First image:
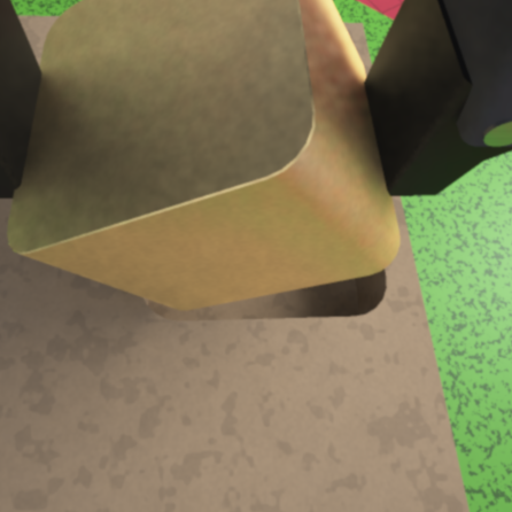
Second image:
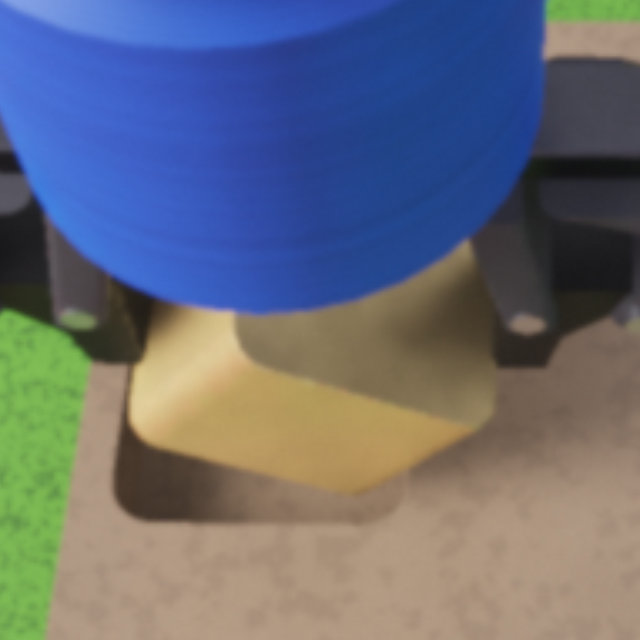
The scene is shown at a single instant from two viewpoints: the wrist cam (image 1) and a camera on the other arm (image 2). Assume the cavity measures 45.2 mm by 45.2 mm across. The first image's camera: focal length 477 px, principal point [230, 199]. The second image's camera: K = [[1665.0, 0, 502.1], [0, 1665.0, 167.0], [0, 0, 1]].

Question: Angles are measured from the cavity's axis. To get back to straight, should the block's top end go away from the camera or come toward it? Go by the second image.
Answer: Away

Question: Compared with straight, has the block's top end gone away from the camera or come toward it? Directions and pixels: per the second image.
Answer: Toward

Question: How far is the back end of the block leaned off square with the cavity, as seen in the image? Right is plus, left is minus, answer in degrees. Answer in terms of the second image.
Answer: 32°

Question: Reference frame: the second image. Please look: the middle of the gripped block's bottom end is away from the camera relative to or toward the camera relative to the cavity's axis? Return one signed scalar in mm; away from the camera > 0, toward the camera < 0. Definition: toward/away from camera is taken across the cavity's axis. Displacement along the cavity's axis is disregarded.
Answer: 0.9
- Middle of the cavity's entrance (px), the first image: [259, 202]
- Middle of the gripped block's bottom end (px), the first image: [262, 179]
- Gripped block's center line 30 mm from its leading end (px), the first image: [151, 77]
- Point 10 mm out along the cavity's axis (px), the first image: [266, 178]
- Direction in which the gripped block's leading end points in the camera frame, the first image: [0.51, 0.39, 0.77]
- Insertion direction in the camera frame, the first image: [-0.07, 0.44, 0.90]
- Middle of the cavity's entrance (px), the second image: [269, 387]
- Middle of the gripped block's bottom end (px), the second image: [268, 344]
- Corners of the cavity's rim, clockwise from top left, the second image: [143, 262], [418, 264], [406, 525], [104, 522]
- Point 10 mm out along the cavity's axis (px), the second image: [261, 358]
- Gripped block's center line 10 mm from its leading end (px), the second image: [300, 320]
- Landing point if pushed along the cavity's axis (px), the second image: [277, 380]
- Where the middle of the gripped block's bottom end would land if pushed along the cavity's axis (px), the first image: [254, 208]

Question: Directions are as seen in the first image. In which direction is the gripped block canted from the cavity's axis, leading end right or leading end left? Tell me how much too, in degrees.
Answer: Right, 33°

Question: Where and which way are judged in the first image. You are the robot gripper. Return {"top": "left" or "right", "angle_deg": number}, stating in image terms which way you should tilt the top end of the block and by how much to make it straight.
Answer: {"top": "right", "angle_deg": 33}
